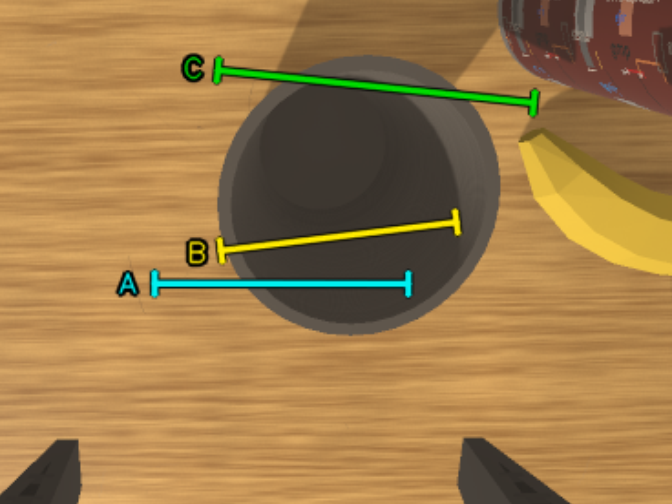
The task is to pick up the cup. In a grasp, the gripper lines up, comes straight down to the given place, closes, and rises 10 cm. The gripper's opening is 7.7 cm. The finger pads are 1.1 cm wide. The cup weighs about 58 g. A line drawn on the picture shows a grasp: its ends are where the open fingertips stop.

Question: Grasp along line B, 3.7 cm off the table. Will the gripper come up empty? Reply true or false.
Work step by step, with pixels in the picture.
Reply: Open fingertips: (221, 250) and (456, 222)
Way in: clear.
The fingers overlap it by 5.1 cm from their tips.
Width at the pads: 6.7 cm
Once gripped, the pads press on it about 20° from head-on.
Weight: about 58 g
Center of mass: (336, 169), 2.4 cm horizontally from the middle of where it's gripped
The pads can hold that.
Answer: false
